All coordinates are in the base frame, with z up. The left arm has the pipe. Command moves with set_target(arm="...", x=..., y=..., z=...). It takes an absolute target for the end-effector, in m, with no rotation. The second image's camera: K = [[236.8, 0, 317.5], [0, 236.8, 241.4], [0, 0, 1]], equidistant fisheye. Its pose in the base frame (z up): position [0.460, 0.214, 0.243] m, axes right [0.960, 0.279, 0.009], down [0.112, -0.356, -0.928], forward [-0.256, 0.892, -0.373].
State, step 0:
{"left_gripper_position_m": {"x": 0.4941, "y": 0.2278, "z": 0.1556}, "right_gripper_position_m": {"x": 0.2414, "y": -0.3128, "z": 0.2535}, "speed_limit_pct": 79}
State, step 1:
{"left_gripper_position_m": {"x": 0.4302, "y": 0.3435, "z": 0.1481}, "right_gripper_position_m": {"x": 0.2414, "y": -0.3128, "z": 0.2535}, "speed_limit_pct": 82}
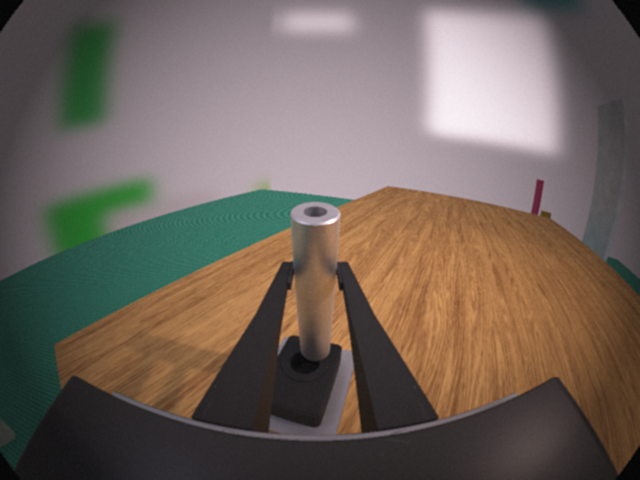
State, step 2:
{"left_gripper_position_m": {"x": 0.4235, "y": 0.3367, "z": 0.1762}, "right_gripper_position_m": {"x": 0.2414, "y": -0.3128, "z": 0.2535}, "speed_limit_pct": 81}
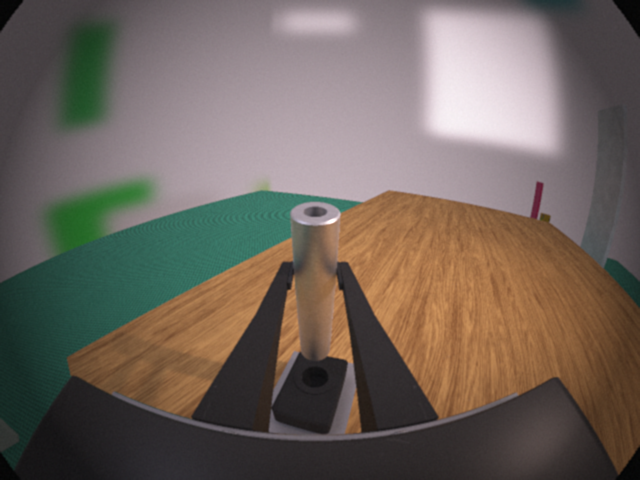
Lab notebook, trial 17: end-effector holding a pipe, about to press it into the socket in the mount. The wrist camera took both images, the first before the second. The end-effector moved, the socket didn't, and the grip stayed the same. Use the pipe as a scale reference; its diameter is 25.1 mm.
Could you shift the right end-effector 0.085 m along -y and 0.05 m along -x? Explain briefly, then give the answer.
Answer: Now at {"x": 0.2414, "y": -0.3128, "z": 0.2535}
Move by {"x": -0.0500, "y": -0.0850, "z": 0.0000}
x: 0.2414 - 0.0500 = 0.1914
y: -0.3128 - 0.0850 = -0.3978
z: 0.2535 + 0.0000 = 0.2535
Answer: set_target(arm="right", x=0.1914, y=-0.3978, z=0.2535)

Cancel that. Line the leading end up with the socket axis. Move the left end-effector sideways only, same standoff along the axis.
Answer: set_target(arm="left", x=0.4252, y=0.3300, z=0.1762)

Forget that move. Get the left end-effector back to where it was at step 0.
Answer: set_target(arm="left", x=0.4941, y=0.2278, z=0.1556)
